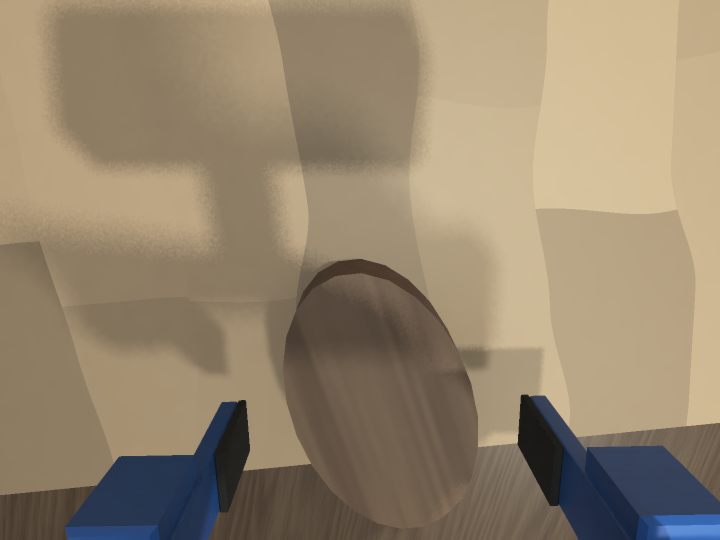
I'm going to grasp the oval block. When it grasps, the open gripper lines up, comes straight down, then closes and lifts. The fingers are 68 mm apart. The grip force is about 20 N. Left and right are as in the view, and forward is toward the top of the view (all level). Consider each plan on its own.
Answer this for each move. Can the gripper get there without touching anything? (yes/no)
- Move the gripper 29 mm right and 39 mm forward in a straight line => yes
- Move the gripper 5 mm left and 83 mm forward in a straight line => yes
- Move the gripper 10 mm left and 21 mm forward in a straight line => yes
